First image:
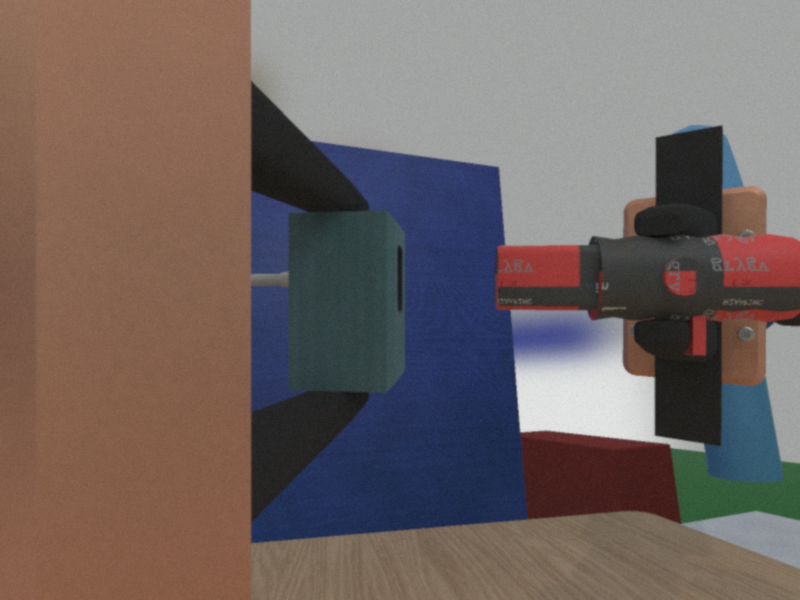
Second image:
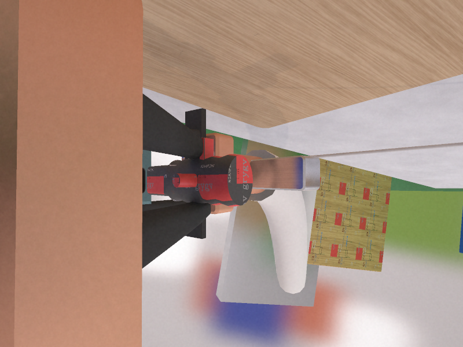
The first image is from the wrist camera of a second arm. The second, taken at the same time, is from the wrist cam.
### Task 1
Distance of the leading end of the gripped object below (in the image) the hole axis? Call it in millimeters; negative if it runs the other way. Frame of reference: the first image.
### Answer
0.0

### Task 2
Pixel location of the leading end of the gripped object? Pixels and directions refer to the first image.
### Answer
(496, 278)

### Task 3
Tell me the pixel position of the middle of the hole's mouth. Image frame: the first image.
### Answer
(400, 279)

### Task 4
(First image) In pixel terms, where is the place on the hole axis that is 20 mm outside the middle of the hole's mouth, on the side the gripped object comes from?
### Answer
(476, 278)

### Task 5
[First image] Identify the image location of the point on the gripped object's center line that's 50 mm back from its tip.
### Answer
(702, 278)

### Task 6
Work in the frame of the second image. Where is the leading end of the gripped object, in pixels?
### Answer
(155, 180)

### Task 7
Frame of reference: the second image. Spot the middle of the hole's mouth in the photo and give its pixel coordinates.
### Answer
(136, 180)

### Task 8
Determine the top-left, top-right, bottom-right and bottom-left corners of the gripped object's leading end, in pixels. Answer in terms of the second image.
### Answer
(147, 167), (163, 167), (163, 193), (146, 194)

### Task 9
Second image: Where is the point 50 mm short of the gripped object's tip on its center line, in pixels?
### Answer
(209, 180)

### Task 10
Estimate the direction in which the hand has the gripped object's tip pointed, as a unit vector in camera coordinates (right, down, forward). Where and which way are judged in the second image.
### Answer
[-0.69, 0.02, 0.72]

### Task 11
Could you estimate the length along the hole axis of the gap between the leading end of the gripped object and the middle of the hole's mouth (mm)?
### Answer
25.0 mm

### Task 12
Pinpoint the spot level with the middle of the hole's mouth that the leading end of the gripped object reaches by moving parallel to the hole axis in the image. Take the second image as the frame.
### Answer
(136, 180)

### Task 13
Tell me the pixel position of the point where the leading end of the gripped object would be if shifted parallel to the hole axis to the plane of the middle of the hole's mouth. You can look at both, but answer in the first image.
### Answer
(400, 278)
